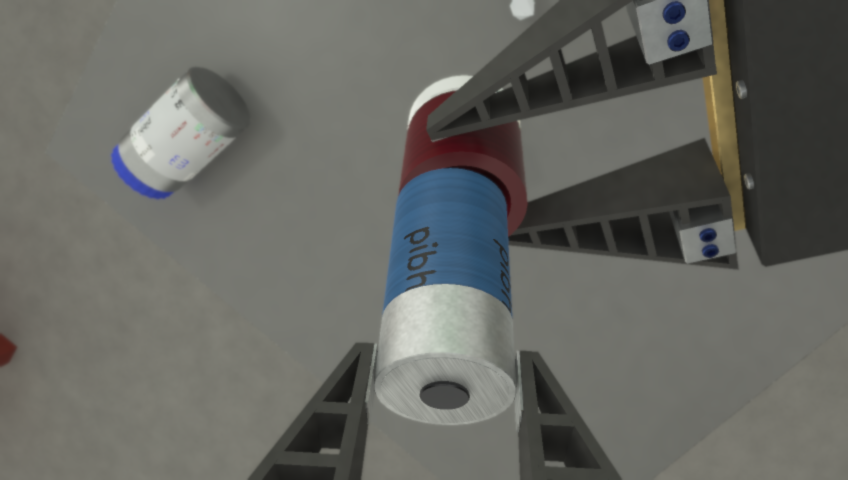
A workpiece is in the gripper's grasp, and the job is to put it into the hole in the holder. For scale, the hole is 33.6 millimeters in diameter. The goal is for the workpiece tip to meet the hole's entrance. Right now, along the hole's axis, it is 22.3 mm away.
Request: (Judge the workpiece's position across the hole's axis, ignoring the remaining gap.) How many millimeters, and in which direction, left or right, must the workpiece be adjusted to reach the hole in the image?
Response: 3.5 mm, right
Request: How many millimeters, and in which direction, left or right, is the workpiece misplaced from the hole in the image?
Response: 3.5 mm, left
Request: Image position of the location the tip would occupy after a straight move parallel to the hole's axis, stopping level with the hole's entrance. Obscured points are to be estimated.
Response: (453, 165)
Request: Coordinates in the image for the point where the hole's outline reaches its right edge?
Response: (511, 206)
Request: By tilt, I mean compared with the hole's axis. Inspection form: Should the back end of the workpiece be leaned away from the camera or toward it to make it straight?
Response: The back end should be leaned 3° toward the camera.
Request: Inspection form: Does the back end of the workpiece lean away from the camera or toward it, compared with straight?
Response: The back end leans 3° away from the camera.
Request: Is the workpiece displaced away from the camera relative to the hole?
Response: No
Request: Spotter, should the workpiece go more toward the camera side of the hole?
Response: No
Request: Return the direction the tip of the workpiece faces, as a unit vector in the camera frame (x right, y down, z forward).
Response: [0.05, -0.73, 0.68]
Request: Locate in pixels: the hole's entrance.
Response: (462, 204)
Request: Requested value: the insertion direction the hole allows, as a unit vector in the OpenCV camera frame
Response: [0.05, -0.70, 0.72]
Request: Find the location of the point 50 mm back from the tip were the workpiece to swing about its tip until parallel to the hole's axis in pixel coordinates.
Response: (445, 346)
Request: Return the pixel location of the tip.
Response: (451, 209)
